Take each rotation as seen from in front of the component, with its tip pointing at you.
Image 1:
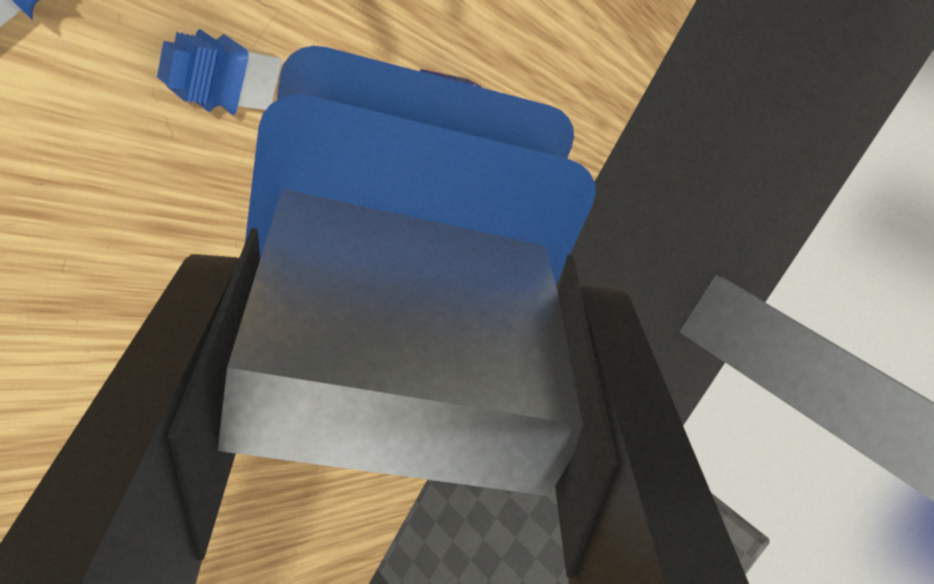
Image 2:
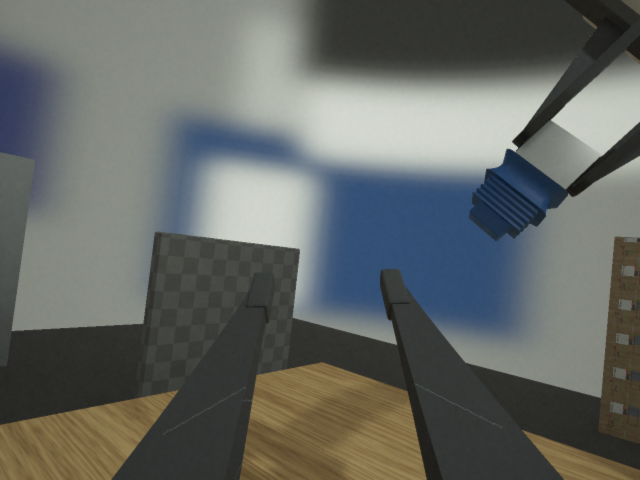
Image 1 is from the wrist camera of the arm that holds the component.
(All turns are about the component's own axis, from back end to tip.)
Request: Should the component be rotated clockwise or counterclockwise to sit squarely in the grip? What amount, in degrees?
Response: 9.8 degrees clockwise

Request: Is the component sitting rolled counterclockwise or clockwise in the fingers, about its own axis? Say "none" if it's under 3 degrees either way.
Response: counterclockwise
